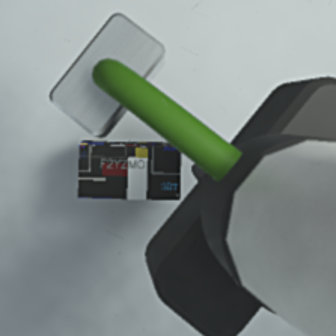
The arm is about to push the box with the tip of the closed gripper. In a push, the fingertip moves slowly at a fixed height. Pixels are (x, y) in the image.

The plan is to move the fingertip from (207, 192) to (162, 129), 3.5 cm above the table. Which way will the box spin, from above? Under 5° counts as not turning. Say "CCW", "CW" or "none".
CCW
